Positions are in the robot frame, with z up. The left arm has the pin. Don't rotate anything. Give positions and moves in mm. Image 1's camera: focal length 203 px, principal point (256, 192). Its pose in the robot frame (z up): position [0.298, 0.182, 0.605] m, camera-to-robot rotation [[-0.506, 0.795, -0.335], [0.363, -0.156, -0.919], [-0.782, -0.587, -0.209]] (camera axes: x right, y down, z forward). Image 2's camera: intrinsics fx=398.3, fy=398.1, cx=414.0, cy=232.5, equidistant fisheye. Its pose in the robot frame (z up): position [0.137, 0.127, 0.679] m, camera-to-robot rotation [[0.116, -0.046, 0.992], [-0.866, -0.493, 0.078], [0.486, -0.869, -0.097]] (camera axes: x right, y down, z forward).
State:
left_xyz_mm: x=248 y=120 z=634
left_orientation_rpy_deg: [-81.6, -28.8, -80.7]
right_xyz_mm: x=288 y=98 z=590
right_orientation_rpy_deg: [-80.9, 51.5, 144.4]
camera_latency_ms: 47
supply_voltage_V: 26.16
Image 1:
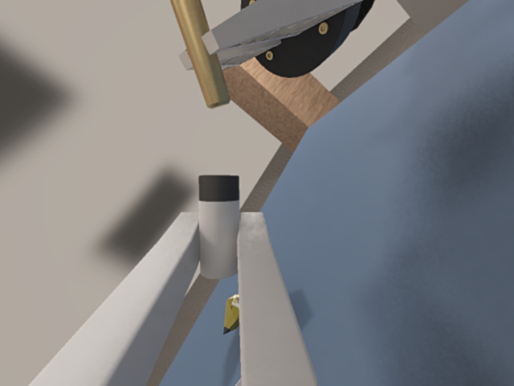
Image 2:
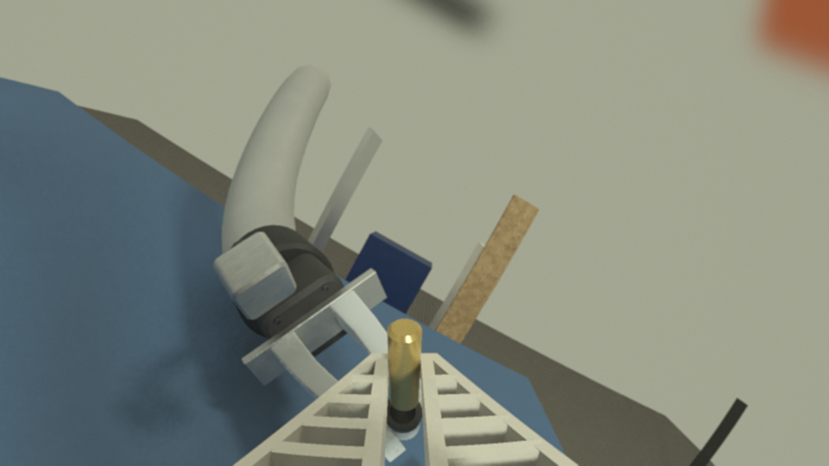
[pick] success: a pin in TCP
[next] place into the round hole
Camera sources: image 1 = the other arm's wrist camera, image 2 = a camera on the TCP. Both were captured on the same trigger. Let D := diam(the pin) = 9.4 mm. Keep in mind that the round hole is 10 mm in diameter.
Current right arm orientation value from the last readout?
[-80.9, 51.5, 144.4]
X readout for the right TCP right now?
288 mm
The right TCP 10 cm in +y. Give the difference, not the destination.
x=0 y=100 z=0
